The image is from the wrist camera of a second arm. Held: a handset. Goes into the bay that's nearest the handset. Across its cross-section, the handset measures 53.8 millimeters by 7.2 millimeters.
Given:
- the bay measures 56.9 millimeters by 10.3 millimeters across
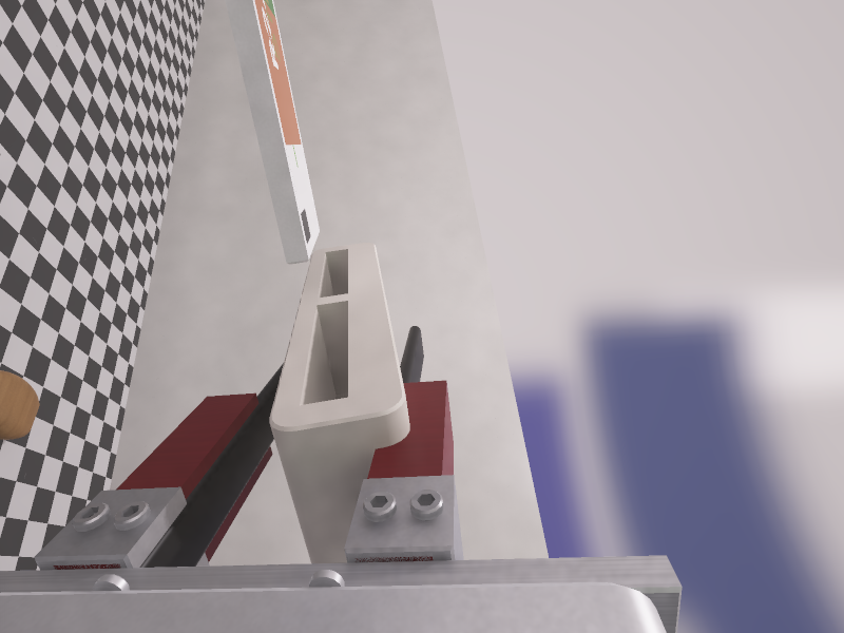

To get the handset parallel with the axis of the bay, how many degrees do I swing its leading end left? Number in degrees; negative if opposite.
0

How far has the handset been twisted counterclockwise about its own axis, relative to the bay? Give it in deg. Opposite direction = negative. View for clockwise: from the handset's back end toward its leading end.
0

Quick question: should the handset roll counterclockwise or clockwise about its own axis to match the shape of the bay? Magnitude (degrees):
0°

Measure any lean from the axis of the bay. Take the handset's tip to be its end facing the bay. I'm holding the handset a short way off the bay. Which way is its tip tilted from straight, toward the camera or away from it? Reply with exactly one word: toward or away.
toward
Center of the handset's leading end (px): [305, 246]
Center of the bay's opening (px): [335, 270]
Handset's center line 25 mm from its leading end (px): [291, 178]
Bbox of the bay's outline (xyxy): [317, 248, 348, 298]
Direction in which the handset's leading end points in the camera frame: [0.12, 0.92, 0.37]
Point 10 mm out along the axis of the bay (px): [330, 245]

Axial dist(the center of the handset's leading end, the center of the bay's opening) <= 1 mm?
No
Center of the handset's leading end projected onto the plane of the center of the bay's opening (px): [311, 274]
